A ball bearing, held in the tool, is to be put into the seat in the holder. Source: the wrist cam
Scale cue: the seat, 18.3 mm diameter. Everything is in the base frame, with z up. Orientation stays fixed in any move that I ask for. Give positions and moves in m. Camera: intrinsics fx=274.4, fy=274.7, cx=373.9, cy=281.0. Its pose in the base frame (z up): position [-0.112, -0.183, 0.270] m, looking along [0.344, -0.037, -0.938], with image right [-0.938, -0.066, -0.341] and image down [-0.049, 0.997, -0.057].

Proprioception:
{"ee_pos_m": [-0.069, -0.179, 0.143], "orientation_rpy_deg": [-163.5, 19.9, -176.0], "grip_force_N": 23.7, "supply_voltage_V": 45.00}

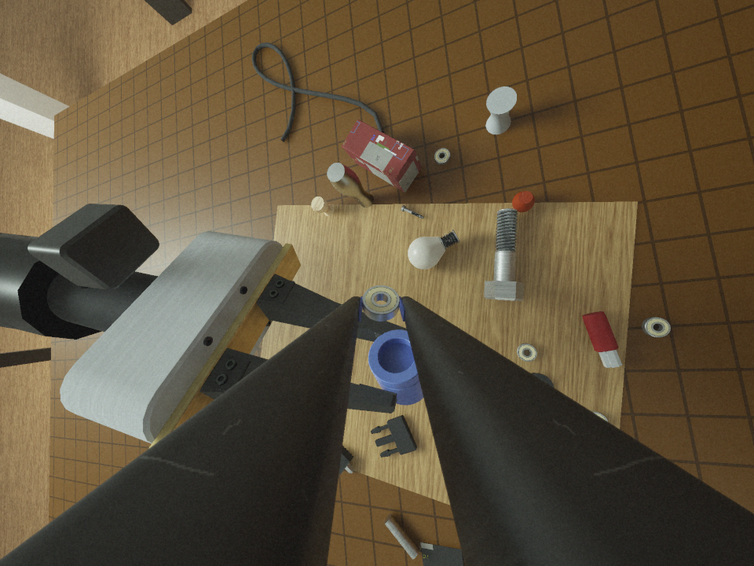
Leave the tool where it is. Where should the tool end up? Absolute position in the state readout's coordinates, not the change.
[-0.069, -0.179, 0.143]
